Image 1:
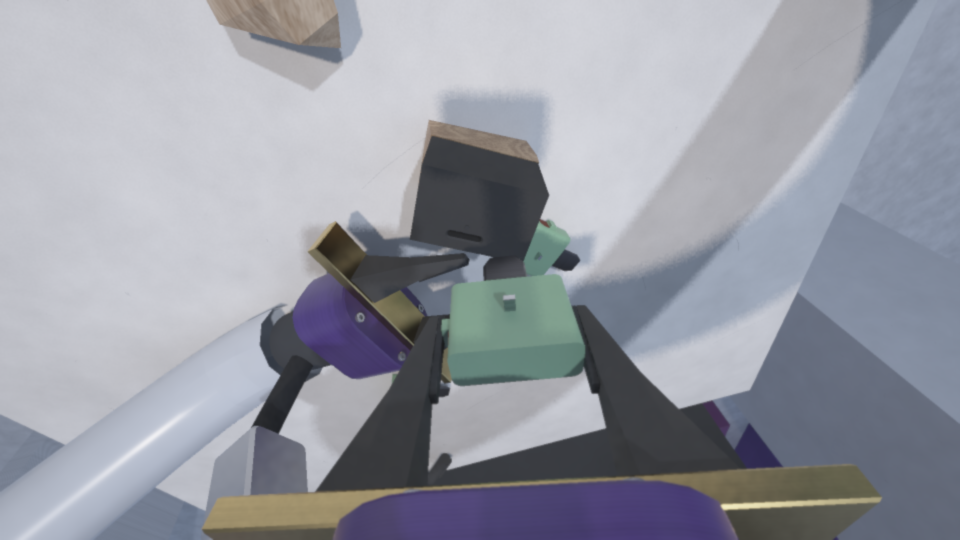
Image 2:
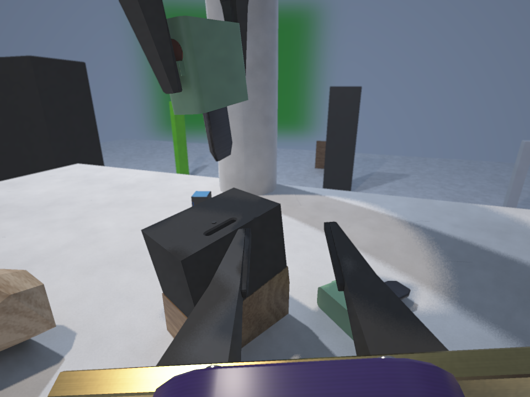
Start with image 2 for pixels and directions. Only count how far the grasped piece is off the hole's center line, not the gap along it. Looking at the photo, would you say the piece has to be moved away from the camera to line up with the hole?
No
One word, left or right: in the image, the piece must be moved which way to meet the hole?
left
